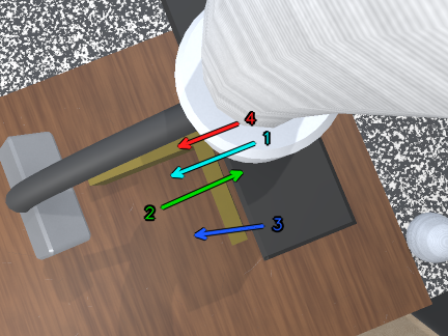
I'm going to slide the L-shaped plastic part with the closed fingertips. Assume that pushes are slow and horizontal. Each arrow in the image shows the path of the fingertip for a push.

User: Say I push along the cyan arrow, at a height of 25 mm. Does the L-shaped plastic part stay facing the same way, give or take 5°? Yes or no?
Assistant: Yes
